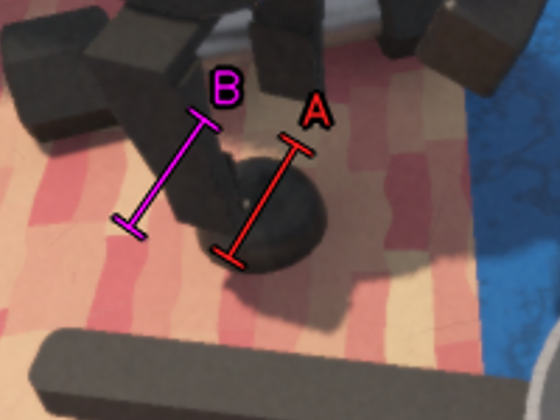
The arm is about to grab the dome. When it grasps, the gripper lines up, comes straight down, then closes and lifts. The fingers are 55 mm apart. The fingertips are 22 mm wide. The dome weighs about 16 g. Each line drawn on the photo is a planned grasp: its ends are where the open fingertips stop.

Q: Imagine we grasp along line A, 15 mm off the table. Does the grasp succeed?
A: No.
